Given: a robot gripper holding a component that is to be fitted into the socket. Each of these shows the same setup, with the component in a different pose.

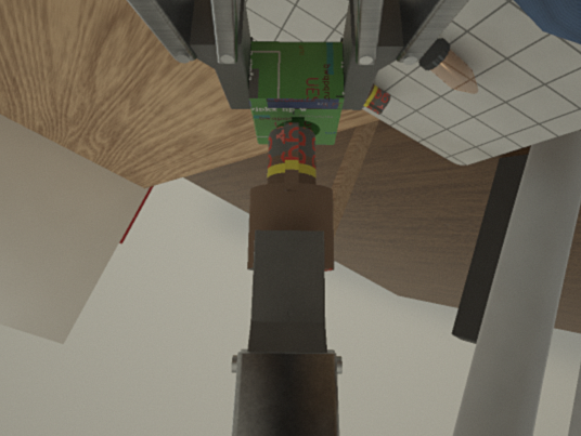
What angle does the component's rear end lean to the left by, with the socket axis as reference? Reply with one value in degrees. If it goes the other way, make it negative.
0

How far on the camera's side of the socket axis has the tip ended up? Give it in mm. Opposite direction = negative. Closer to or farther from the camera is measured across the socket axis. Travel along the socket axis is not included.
+12

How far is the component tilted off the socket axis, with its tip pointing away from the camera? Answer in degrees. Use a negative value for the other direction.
-2

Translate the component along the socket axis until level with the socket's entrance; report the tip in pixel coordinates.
(292, 117)

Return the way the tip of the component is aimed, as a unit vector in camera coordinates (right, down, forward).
[0.01, -0.96, 0.28]

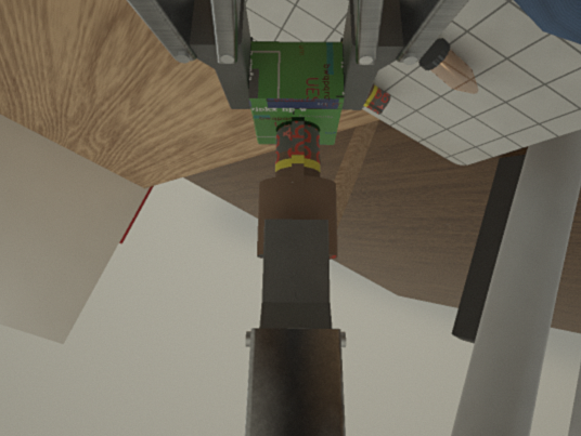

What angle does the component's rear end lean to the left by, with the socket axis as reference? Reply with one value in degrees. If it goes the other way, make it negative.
0

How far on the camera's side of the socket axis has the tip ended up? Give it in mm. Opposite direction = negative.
0

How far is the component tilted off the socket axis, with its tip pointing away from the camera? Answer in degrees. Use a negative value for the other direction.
0

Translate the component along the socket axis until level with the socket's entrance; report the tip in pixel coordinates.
(297, 130)

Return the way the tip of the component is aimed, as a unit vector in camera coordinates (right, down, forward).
[0.01, -0.95, 0.31]

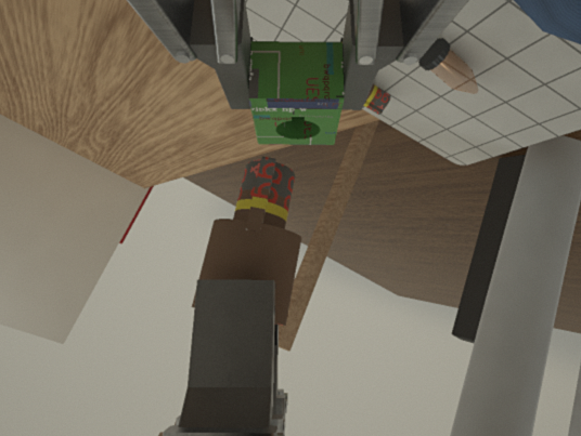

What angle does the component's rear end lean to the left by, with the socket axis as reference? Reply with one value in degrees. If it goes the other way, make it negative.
+10

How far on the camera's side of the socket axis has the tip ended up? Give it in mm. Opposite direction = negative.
+18

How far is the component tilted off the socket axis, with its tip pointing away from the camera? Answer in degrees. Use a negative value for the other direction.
+1

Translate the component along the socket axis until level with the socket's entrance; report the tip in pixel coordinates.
(272, 109)

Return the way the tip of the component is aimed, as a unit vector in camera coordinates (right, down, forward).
[0.18, -0.93, 0.33]

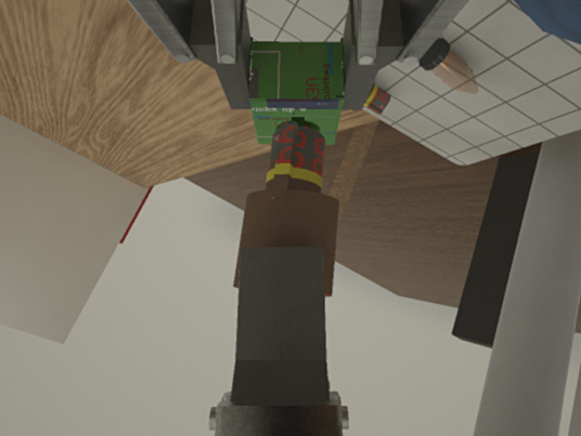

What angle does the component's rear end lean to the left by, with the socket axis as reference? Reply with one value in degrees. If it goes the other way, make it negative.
+6

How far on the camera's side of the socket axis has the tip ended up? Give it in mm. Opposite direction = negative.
+30

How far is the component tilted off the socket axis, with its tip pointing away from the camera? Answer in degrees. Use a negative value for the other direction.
+1

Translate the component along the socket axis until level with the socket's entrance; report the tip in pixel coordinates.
(299, 93)

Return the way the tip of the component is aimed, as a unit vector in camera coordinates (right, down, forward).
[0.10, -0.94, 0.32]

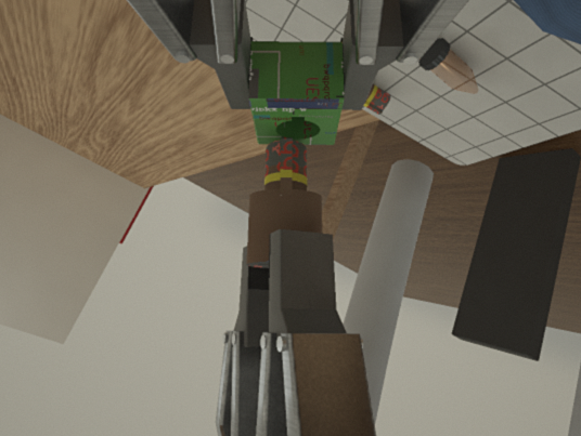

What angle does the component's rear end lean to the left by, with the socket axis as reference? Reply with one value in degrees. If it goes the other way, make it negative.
0

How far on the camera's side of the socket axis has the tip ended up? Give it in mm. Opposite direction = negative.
-12

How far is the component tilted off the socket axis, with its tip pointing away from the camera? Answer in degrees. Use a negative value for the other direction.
0

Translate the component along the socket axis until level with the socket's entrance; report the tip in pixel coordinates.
(286, 141)

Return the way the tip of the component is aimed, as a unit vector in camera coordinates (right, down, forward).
[0.01, -0.95, 0.31]

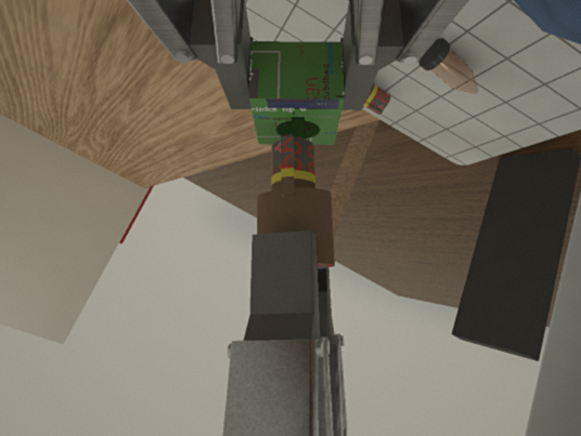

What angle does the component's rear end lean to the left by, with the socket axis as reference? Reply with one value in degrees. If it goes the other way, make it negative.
-2

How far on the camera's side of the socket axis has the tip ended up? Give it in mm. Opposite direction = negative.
-6

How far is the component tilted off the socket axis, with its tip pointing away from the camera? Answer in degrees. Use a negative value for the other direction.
0

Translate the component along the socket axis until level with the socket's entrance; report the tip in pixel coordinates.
(292, 135)

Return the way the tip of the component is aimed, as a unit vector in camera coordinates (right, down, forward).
[-0.03, -0.95, 0.31]

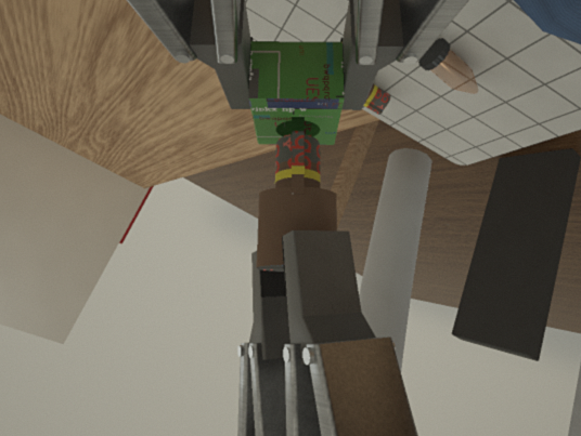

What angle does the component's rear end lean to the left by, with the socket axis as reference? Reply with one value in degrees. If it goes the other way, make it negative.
0

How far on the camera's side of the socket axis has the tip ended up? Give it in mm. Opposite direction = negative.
0

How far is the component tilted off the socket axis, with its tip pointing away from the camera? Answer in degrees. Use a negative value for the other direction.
0

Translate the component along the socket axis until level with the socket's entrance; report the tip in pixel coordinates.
(298, 130)

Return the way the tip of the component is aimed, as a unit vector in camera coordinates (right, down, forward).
[0.01, -0.95, 0.31]

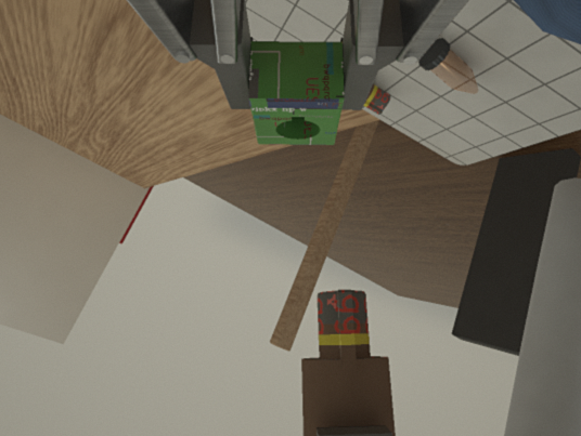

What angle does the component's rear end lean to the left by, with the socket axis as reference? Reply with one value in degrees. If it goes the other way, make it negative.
-2

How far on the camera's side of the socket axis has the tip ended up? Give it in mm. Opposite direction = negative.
-1

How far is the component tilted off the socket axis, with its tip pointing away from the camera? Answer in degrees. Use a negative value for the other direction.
+1

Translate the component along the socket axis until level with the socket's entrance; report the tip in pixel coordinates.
(337, 130)

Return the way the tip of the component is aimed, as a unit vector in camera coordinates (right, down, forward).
[-0.02, -0.94, 0.33]
